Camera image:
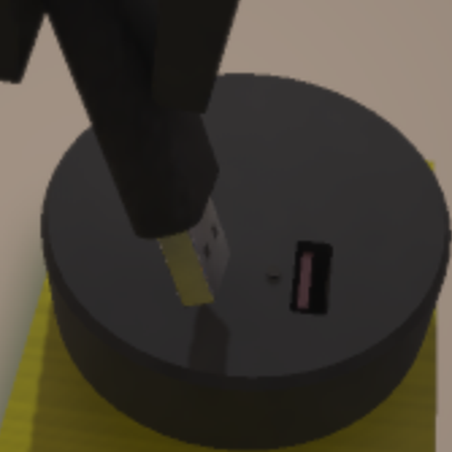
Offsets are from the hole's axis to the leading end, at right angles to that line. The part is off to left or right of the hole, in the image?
Left

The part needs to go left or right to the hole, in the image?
Right

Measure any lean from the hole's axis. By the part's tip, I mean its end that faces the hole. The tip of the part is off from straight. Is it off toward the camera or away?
toward

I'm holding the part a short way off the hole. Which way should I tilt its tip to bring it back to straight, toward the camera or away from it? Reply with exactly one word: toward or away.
away

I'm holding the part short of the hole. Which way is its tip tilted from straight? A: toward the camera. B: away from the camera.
A

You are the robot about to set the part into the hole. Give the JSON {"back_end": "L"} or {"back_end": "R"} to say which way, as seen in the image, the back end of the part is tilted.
{"back_end": "L"}

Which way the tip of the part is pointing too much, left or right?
It points too much to the right.

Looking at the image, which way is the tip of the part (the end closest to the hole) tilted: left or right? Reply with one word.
right

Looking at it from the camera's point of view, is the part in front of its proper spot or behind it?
front
